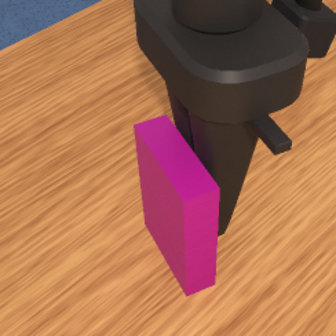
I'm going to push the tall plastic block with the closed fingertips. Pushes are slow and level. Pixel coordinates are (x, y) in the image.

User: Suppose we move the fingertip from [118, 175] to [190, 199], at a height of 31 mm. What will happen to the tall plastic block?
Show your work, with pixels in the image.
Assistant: In the image, it goes mostly right.
The center of mass is at [176, 209]. Projected to the push's height, it's at [177, 223].
The push's line passes above the center of mass.
Pushing right, above the center of mass, turns it clockwise.
Answer: It slides, and turns clockwise by about 40° (seen from above).
